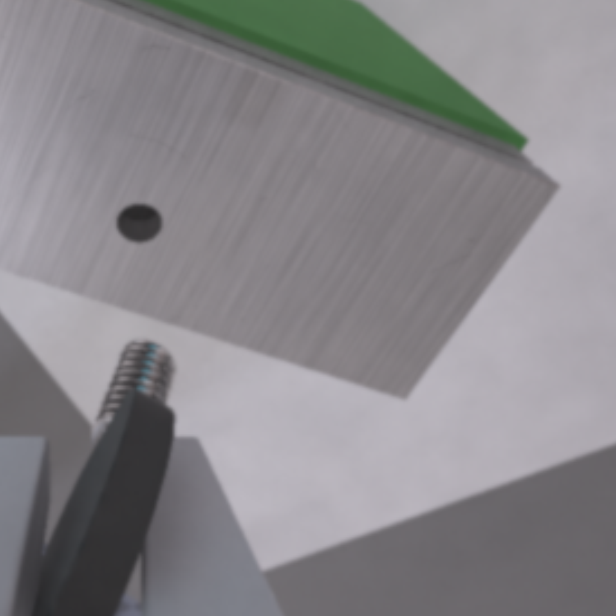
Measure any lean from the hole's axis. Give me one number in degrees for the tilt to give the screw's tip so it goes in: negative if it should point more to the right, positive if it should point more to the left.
+16°
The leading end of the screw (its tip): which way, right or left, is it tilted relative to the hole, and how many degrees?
Right, 16°
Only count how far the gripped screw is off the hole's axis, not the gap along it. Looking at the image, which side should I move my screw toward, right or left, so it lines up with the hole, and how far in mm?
Left, 1.6 mm
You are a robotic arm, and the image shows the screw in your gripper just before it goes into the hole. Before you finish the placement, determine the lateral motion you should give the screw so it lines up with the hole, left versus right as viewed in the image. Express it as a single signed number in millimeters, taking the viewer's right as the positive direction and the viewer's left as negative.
-1.6 mm
